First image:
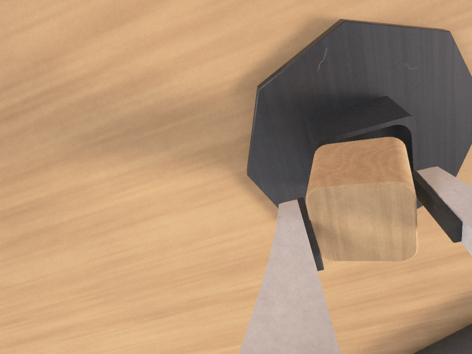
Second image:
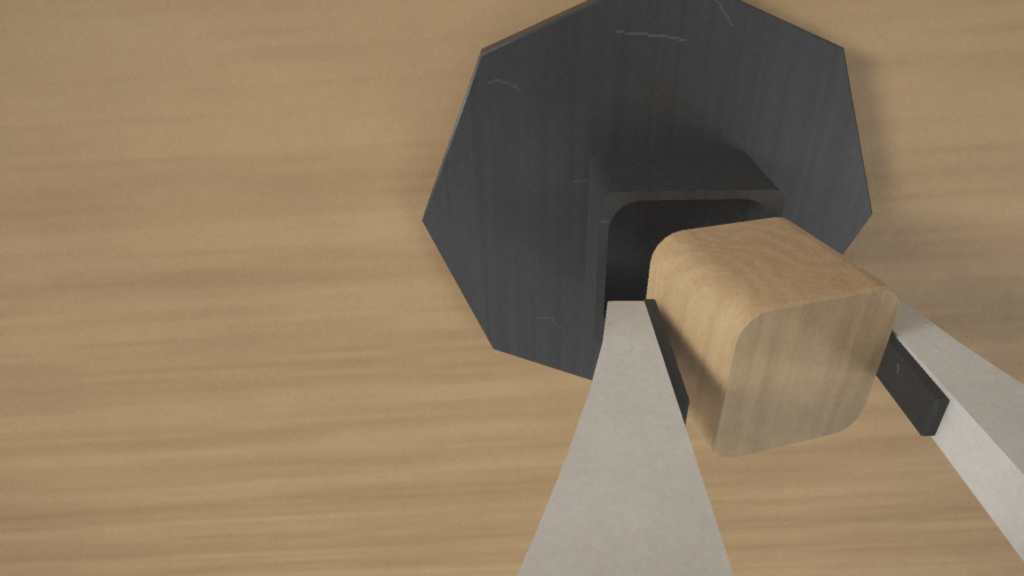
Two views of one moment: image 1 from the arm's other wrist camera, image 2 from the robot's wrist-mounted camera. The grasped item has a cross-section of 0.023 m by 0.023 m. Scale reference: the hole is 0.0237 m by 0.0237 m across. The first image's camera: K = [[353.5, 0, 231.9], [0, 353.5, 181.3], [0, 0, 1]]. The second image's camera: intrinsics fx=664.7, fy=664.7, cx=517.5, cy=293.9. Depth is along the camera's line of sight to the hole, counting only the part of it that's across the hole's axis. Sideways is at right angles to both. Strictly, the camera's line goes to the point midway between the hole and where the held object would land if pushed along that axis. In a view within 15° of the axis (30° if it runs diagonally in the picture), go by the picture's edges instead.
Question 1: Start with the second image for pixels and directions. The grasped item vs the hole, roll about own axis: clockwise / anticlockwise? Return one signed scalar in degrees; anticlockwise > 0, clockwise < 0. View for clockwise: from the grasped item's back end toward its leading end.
-1
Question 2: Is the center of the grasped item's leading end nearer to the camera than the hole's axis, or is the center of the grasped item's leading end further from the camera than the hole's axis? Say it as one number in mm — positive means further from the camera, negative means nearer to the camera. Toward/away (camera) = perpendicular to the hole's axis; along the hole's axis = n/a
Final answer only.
2.9
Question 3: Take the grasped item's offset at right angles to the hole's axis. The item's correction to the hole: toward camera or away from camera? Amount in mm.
Toward camera, 2.9 mm.
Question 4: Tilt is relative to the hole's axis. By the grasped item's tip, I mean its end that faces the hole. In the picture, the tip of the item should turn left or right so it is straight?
right
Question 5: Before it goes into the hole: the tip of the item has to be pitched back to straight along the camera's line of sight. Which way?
Away from the lens
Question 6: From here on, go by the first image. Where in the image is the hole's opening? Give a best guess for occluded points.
(370,169)
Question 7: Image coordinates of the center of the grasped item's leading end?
(360,177)
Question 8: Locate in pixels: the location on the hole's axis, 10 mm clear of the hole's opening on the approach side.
(382,188)
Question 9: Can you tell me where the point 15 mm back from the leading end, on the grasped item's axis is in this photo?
(361,210)
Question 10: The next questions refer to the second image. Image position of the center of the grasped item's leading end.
(715,293)
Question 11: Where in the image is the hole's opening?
(683,272)
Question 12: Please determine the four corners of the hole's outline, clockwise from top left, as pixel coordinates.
(610,201), (775,198), (749,335), (602,337)
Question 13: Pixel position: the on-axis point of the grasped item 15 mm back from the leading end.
(777,351)
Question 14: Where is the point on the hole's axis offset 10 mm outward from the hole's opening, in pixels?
(699,306)
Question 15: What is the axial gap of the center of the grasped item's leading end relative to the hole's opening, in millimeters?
4.4 mm
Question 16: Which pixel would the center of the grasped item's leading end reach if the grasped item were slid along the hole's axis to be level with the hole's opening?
(707,279)
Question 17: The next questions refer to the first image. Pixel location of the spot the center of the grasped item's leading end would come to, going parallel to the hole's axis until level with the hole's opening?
(356,169)
